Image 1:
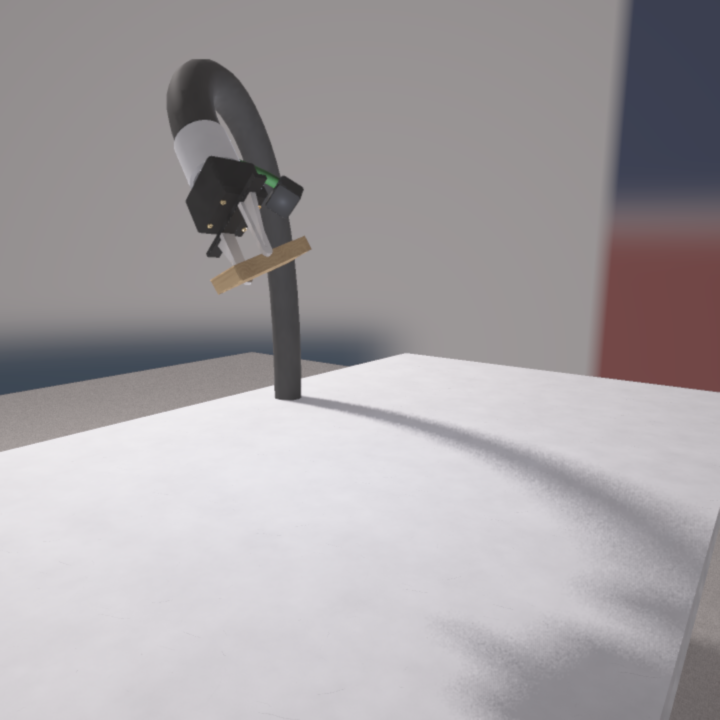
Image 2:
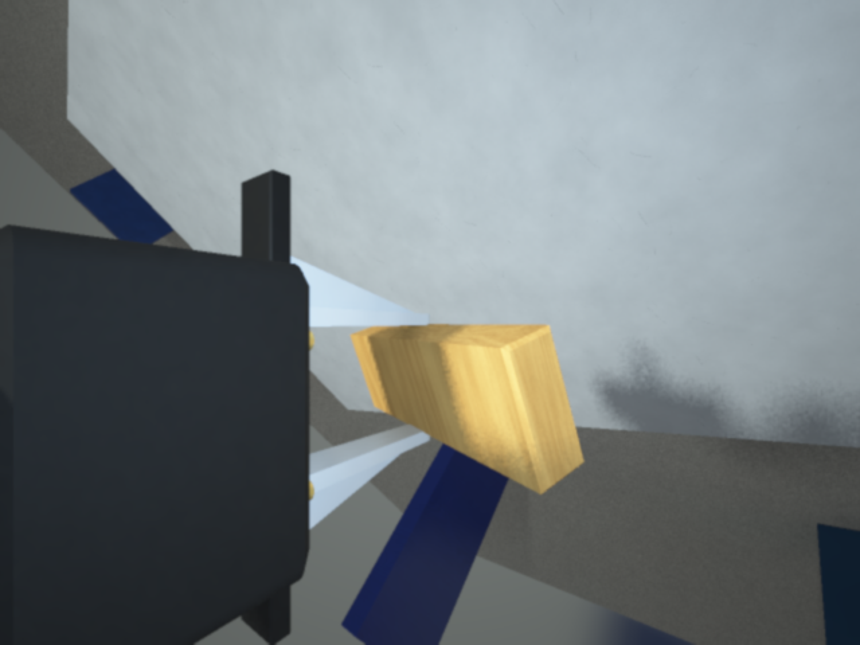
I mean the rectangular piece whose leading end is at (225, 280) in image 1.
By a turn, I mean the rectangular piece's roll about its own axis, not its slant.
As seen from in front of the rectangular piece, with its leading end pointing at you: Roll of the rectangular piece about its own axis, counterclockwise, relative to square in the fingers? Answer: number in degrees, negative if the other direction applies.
-19
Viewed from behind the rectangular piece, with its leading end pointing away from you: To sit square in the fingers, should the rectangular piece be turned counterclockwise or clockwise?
clockwise
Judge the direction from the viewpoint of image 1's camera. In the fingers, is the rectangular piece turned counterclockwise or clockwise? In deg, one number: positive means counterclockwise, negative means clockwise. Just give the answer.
-19
